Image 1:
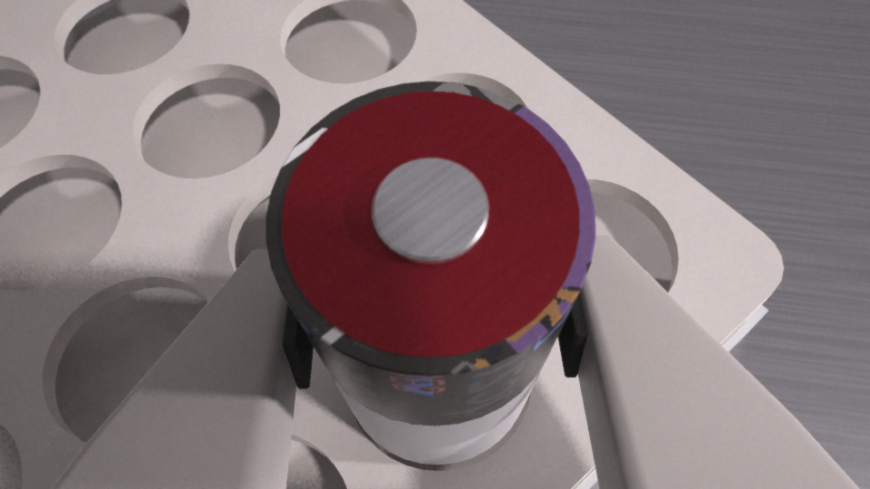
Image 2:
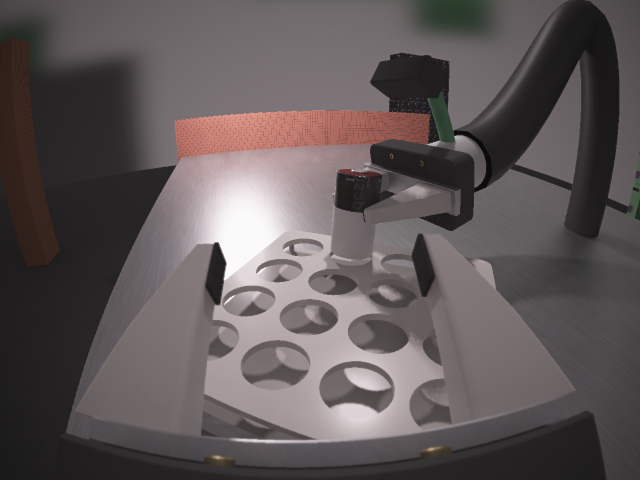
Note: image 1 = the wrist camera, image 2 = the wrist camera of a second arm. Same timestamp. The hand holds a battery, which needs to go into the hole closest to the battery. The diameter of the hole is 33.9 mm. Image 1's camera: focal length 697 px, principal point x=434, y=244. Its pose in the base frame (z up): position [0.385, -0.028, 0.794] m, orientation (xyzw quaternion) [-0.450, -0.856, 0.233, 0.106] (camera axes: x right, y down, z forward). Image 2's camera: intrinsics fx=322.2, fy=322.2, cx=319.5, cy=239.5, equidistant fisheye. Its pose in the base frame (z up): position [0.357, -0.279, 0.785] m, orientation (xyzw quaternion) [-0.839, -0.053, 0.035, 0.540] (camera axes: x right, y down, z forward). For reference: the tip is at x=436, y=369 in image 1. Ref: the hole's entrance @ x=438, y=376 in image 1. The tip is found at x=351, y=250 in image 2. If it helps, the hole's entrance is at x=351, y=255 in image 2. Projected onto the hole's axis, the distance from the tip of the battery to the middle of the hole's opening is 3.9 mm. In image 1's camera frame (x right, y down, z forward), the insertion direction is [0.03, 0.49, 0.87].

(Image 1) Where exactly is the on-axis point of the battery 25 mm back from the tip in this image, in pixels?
x=435, y=325

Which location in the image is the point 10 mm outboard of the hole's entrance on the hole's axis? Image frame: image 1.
x=437, y=357

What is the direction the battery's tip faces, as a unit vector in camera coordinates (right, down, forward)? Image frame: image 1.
[0.01, 0.42, 0.91]

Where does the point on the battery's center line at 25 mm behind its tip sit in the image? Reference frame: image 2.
x=354, y=220

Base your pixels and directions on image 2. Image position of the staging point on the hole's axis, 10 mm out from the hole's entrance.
x=351, y=243

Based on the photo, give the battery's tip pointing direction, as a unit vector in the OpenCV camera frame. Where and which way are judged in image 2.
[-0.06, 0.93, 0.36]

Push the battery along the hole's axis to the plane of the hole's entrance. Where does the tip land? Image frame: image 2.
x=351, y=255

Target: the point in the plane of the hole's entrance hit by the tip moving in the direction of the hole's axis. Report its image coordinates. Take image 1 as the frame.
x=437, y=376

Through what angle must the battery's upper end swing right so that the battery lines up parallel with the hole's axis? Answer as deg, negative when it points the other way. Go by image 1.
-1

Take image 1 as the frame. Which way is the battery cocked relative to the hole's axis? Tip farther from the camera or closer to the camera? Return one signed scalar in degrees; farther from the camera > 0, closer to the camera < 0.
5

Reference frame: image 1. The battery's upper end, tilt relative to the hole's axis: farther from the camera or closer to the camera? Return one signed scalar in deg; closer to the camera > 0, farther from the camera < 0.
5

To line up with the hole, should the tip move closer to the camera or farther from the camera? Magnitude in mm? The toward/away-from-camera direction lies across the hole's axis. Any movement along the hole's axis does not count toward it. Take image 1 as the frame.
0.0 mm
